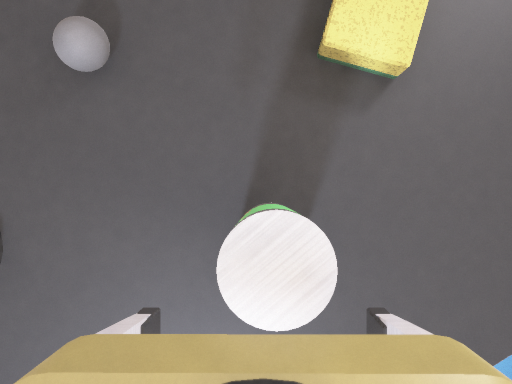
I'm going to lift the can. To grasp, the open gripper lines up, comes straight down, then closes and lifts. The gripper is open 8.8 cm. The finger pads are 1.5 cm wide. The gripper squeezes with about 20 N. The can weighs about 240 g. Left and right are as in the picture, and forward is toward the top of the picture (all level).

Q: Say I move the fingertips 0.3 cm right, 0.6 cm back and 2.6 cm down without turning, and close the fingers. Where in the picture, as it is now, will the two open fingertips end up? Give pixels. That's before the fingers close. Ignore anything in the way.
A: (181, 320) and (357, 320)

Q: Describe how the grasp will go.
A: It slips out as the fingers close.

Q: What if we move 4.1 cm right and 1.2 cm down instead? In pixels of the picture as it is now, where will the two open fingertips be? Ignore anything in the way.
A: (256, 318) and (448, 318)

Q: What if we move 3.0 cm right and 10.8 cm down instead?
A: (243, 272) and (363, 271)

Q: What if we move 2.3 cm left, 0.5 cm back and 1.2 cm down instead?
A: (119, 327) and (307, 327)

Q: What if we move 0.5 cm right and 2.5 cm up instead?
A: (155, 353) and (402, 353)

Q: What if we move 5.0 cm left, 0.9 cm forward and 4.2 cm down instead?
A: (94, 281) and (252, 281)

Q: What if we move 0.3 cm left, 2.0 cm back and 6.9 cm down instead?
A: (188, 316) and (328, 316)

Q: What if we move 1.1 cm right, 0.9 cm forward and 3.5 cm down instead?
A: (201, 284) and (367, 284)
